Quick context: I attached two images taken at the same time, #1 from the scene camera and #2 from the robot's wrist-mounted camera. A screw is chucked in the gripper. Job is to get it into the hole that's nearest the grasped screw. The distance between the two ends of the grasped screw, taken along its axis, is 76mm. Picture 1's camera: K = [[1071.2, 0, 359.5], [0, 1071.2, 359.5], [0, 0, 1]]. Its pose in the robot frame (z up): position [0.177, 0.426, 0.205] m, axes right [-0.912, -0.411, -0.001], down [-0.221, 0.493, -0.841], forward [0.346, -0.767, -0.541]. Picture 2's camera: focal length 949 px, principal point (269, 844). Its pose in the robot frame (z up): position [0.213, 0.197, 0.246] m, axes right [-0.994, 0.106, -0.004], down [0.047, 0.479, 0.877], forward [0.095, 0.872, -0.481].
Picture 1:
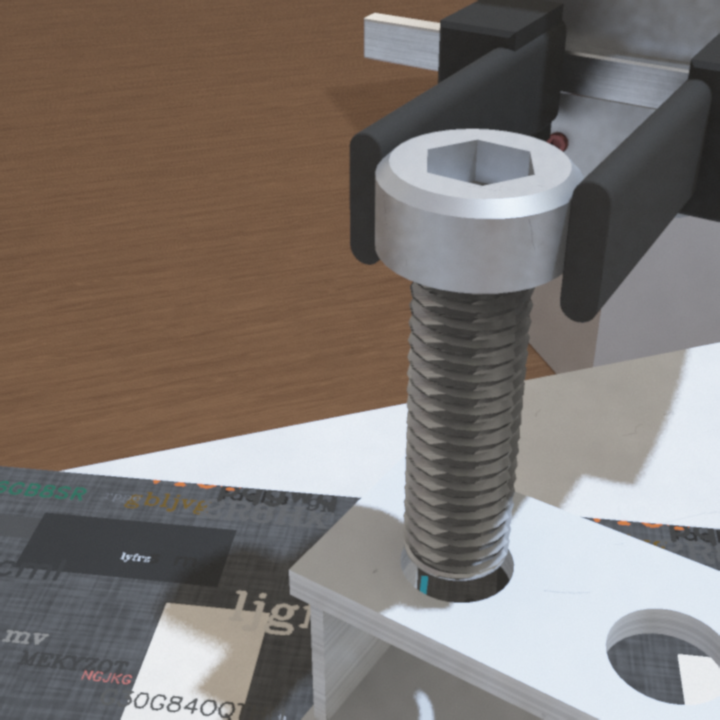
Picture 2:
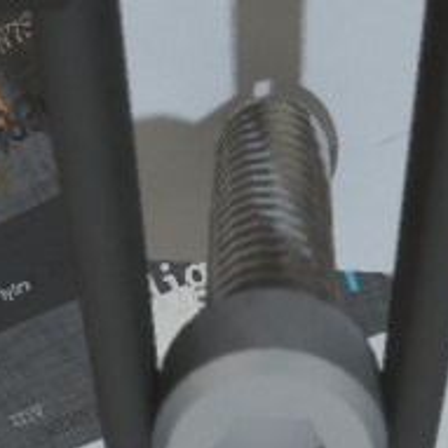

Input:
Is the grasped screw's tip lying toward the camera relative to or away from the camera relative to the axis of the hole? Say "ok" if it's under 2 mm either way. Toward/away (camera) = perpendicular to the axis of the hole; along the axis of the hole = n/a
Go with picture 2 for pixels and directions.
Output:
ok

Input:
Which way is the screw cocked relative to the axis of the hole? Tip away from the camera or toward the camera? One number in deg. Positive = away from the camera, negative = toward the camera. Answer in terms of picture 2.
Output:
0

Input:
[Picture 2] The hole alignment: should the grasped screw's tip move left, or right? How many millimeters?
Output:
right, 0.8 mm

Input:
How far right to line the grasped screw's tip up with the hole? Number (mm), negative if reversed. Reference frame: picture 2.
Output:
0.8

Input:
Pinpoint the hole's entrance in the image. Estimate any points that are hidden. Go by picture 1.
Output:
(457, 561)

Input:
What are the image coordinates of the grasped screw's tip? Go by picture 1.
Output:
(455, 546)

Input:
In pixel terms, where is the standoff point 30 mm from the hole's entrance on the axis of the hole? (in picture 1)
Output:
(465, 433)

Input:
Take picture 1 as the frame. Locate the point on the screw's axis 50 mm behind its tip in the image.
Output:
(470, 315)

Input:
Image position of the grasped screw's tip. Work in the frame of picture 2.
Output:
(271, 159)

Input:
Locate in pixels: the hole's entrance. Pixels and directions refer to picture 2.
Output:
(276, 153)

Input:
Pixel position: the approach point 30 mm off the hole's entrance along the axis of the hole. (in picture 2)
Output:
(275, 254)

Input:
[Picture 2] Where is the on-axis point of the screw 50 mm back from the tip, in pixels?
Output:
(270, 343)

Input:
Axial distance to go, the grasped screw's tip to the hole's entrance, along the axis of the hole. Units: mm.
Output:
3.1 mm

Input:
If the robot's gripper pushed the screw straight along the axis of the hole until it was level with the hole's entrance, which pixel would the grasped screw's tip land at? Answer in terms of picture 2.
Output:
(271, 150)

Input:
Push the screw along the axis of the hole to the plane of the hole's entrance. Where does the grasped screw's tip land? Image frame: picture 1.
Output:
(454, 558)
